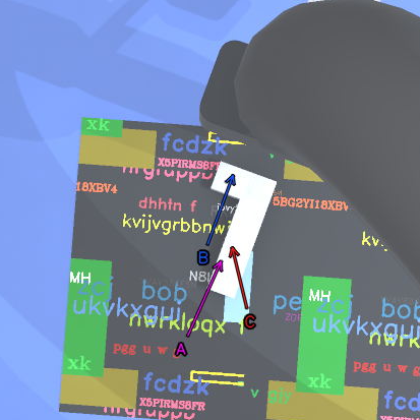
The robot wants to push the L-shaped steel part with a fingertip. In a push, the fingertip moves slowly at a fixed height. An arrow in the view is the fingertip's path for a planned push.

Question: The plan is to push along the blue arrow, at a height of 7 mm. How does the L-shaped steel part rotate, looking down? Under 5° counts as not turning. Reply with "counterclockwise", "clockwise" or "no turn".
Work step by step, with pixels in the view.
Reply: The push goes from (207, 244) to (233, 175).
In the view, it goes mostly up.
The center of mass is at (239, 224).
The push's line passes left of the center of mass.
Pushing up, left of the center of mass, turns it clockwise.
Answer: clockwise
